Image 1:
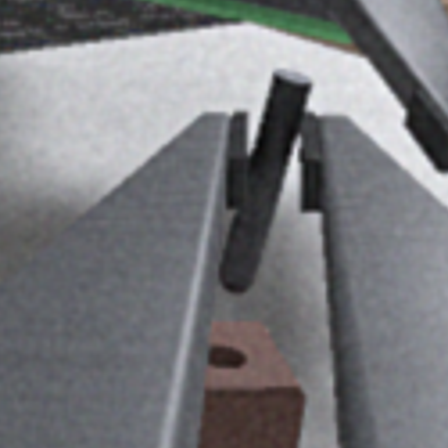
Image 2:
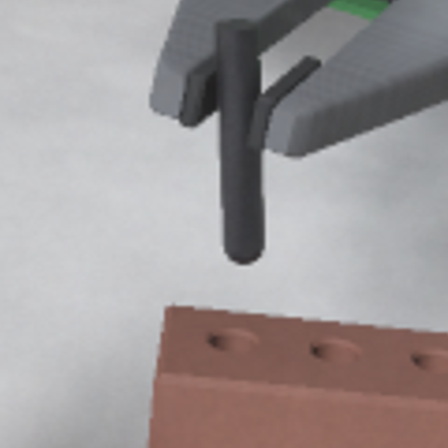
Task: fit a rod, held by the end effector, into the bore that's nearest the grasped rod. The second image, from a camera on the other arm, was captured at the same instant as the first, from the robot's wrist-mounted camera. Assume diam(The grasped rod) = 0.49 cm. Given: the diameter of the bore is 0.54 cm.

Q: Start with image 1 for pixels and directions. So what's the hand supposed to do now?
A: Swing the rod's back end 7.8 degrees left, pivoting on its lower end. Move the rod 1.1 mm away from the camera. Then guide it straight in.
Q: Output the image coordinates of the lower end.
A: (232, 291)
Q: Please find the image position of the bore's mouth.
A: (223, 357)
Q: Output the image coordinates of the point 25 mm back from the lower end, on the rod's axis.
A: (287, 98)
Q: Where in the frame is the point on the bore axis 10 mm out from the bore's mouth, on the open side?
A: (232, 283)
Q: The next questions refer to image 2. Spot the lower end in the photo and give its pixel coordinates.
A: (244, 263)
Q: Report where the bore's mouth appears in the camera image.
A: (233, 340)
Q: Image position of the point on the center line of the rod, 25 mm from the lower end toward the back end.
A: (237, 49)
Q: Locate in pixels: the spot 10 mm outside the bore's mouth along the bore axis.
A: (242, 262)
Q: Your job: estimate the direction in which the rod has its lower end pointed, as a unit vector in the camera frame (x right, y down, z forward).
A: [0.01, 0.92, 0.40]
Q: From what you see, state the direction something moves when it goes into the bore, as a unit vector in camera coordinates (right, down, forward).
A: [-0.13, 0.90, 0.42]
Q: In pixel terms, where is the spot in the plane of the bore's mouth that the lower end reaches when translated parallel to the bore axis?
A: (236, 336)
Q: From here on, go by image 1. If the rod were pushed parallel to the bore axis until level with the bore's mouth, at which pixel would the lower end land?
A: (222, 360)
